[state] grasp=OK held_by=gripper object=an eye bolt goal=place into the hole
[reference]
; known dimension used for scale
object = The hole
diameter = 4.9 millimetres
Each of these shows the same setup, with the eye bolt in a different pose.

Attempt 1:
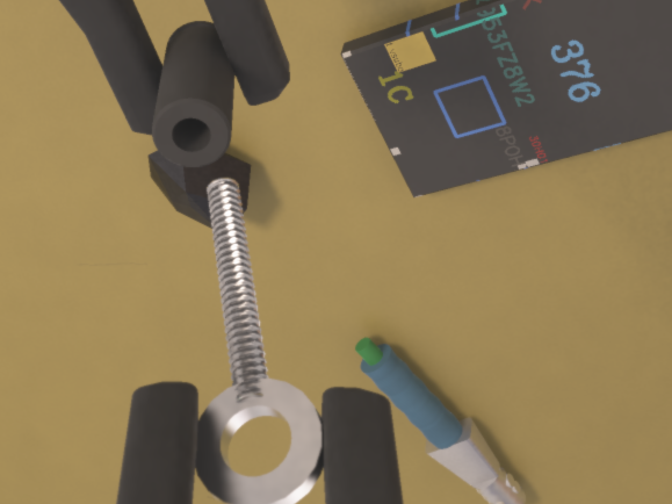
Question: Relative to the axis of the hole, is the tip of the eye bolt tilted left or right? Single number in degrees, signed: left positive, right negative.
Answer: 10
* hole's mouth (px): (191, 135)
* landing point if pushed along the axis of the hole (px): (224, 159)
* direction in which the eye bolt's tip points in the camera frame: [-0.06, -0.76, 0.65]
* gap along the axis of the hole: 6 mm

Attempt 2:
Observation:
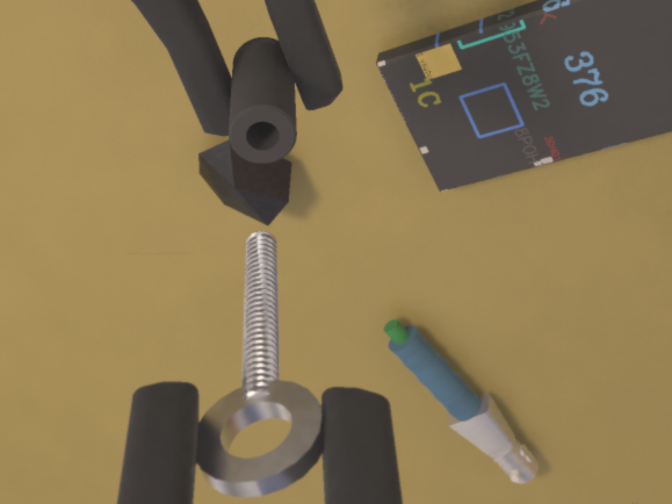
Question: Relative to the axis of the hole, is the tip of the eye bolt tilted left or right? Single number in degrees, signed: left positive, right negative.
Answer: 0
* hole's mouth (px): (262, 136)
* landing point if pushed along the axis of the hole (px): (262, 136)
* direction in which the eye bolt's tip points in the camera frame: [0.10, -0.52, 0.85]
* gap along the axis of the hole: 27 mm
